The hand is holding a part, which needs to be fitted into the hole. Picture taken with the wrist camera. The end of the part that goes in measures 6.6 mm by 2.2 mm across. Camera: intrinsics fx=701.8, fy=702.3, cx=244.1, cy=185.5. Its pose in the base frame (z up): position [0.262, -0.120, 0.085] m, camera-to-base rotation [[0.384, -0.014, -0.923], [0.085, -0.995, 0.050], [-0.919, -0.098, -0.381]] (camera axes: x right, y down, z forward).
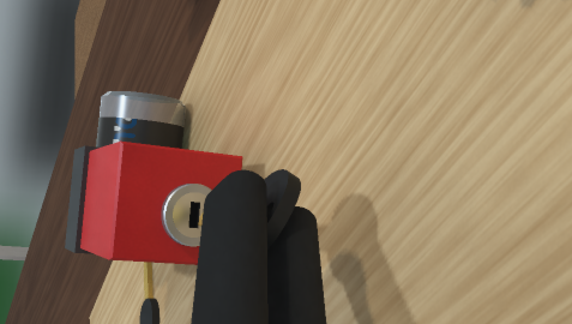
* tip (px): [204, 216]
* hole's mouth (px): [194, 214]
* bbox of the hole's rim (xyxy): [188, 201, 200, 228]
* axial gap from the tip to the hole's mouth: 9 mm
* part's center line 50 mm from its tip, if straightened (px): [287, 223]
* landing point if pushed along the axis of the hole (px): [194, 215]
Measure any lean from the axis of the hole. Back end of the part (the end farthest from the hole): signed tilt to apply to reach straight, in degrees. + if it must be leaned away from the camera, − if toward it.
3.4°
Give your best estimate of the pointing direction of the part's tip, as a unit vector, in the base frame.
[-1.00, -0.03, -0.06]
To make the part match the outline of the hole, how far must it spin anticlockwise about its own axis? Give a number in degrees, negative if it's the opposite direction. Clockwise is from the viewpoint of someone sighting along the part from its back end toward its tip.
+26.4
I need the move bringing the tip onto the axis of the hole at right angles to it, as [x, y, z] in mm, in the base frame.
[0.0, 0.2, 0.0]
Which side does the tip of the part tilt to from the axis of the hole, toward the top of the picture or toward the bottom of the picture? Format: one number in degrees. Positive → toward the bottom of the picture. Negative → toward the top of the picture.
+1.6
